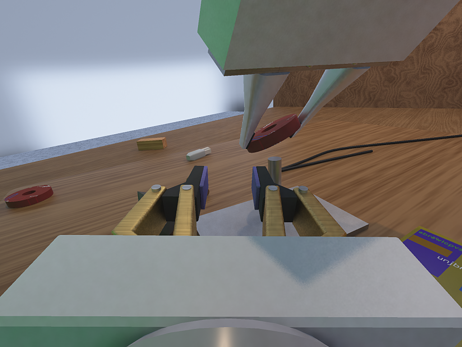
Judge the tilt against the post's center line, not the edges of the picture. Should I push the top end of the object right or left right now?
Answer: Right

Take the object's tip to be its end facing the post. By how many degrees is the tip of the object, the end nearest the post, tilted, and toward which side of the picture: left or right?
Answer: 25° to the right
